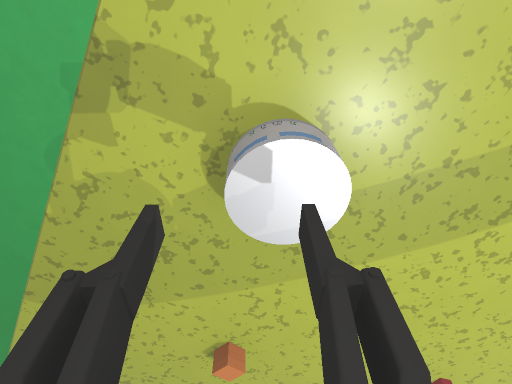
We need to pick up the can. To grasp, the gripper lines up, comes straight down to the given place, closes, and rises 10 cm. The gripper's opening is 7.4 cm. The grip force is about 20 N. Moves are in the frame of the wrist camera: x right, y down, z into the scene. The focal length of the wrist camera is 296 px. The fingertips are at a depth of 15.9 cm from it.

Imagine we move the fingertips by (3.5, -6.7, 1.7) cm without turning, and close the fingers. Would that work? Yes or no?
No
